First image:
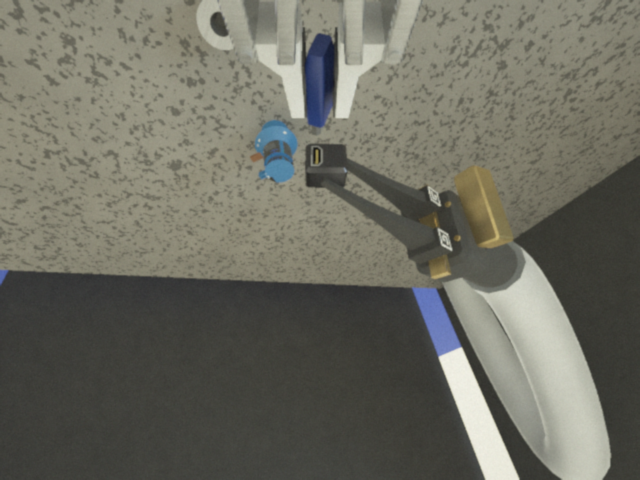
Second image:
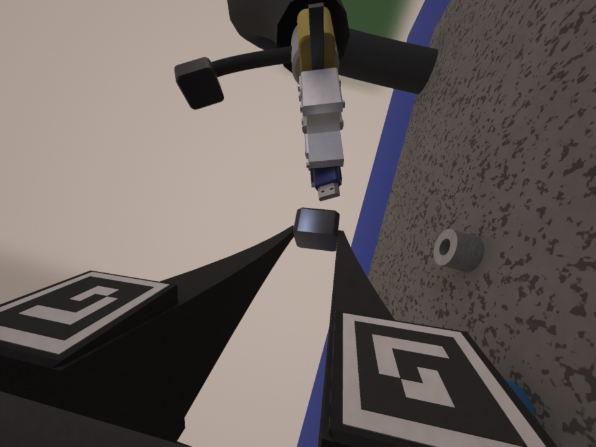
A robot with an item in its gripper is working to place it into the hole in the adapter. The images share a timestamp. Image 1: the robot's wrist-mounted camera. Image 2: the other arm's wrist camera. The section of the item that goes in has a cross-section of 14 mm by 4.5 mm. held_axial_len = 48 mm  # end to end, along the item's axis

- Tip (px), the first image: (319, 126)
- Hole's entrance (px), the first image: (316, 155)
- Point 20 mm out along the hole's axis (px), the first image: (317, 128)
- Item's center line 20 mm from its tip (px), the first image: (319, 98)
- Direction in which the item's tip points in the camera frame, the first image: [0.00, 0.31, 0.95]
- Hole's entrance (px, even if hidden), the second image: (318, 221)
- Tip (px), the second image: (328, 197)
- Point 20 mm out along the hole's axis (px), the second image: (322, 195)
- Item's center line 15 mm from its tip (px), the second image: (327, 179)
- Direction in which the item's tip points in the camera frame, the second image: [0.02, 0.88, -0.47]
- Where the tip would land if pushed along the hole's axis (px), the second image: (325, 221)
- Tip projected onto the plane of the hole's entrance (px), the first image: (319, 150)

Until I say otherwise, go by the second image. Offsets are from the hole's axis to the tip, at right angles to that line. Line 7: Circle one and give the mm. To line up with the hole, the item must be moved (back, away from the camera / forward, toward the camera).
Back, away from the camera, 2 mm

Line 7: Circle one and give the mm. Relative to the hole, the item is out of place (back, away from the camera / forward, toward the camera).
Forward, toward the camera, 2 mm

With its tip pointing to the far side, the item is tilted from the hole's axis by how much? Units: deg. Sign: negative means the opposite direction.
-2

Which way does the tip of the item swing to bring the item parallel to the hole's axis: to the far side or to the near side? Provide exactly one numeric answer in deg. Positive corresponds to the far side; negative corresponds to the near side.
2

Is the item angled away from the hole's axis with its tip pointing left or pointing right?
Right

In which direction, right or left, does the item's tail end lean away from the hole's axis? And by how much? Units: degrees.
11 degrees left

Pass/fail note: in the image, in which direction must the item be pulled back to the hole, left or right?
Left

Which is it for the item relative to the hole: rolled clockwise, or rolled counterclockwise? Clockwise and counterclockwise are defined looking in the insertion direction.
Clockwise

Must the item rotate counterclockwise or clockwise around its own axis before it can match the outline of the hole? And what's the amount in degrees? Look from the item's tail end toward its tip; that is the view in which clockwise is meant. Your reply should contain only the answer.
20 degrees counterclockwise
